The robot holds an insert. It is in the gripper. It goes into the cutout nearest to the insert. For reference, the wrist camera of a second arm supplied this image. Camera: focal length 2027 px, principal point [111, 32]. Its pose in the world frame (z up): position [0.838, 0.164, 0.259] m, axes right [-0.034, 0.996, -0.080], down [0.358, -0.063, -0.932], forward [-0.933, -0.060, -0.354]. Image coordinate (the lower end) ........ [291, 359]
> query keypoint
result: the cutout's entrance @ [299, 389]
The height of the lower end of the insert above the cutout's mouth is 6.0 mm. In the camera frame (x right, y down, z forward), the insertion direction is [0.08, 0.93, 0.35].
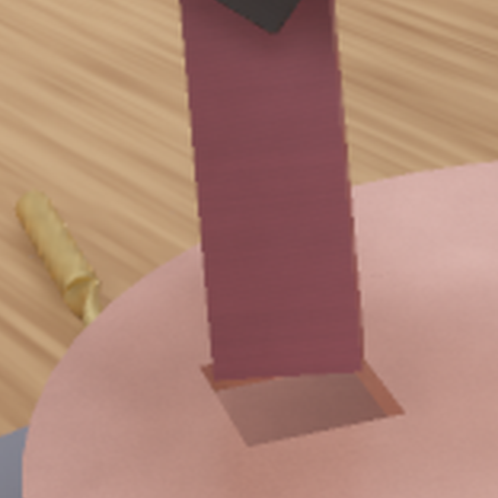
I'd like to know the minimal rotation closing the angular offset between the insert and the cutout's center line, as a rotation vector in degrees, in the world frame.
[-2, 18, 0]
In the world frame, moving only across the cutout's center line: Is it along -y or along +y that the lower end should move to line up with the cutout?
+y
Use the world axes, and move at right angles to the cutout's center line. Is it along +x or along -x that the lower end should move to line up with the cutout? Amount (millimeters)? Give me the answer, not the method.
0 mm
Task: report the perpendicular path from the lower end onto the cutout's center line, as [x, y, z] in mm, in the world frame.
[-0.4, 1.1, 0.0]
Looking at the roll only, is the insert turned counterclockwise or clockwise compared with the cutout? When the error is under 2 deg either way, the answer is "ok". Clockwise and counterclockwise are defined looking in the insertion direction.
Clockwise
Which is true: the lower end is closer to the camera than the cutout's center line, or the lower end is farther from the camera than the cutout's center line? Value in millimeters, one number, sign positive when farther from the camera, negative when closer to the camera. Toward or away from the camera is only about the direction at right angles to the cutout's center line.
0
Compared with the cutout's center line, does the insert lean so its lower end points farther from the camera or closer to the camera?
Closer
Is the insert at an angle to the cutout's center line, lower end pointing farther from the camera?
No
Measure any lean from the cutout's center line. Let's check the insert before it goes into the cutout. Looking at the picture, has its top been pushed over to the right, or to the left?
Left
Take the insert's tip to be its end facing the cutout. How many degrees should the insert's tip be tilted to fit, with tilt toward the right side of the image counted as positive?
-2°
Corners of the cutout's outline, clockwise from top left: [198, 366], [347, 336], [406, 413], [247, 447]
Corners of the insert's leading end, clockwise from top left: [225, 348], [364, 340], [362, 372], [213, 381]
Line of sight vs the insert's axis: 77 deg
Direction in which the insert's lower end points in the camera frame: [0.09, 0.99, 0.05]
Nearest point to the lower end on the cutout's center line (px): [297, 358]
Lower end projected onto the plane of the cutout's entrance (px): [292, 391]
